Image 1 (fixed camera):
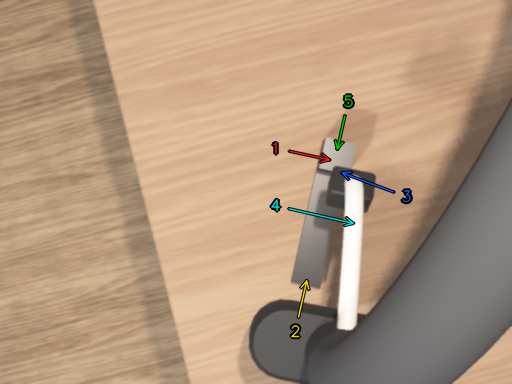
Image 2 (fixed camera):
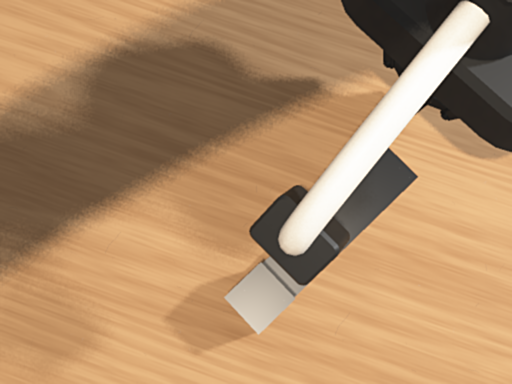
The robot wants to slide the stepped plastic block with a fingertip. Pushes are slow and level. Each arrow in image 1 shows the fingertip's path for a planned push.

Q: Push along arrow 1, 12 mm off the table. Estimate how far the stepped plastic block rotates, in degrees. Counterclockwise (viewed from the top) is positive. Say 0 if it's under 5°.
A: -17
